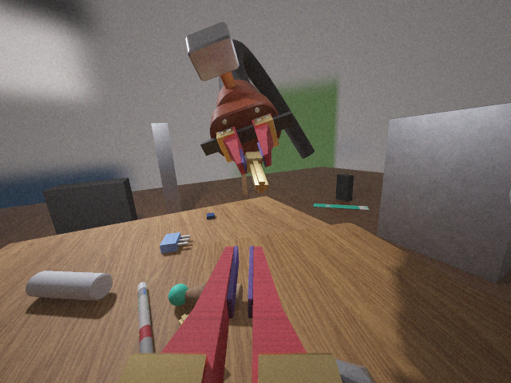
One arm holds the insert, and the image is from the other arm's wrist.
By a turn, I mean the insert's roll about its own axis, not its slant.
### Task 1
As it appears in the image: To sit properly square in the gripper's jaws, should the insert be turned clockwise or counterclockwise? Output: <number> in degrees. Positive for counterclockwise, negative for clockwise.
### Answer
19
